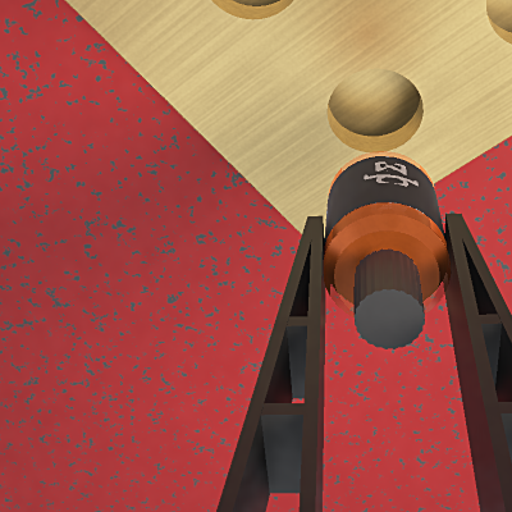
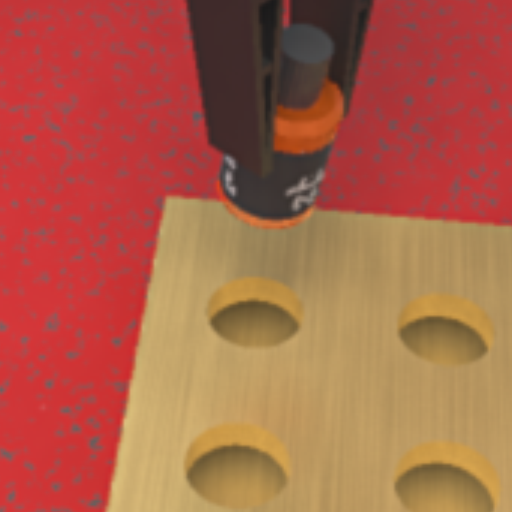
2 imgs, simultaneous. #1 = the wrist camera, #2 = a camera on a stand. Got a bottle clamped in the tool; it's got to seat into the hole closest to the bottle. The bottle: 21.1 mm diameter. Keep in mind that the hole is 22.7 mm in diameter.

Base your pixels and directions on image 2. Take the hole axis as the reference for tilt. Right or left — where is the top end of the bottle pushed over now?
It is pushed over to the right.
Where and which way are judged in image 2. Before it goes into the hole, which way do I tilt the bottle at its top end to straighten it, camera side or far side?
Far side
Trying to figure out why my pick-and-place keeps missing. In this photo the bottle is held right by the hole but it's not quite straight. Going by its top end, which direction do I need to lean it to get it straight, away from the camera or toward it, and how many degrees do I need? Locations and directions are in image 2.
Away from the camera, 5°
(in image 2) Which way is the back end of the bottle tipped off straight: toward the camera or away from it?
The back end is tipped toward the camera.
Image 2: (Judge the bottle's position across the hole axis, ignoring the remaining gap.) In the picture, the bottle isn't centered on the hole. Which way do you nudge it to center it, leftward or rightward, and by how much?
Leftward, 1 mm
